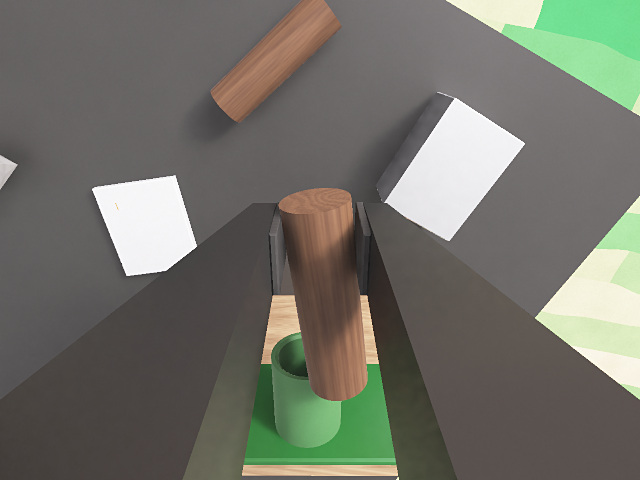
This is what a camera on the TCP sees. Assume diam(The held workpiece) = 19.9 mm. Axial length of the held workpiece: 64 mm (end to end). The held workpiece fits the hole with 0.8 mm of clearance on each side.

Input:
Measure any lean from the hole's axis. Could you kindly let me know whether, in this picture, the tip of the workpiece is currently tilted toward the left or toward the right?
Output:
The tip is tilted toward the right.
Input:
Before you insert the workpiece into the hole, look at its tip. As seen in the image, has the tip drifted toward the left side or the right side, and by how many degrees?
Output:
The right side, 7 degrees
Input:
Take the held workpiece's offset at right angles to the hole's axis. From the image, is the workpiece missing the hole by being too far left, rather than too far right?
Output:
No
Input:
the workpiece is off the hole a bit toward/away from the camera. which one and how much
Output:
toward, 14 mm
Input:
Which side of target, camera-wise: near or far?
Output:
Near.
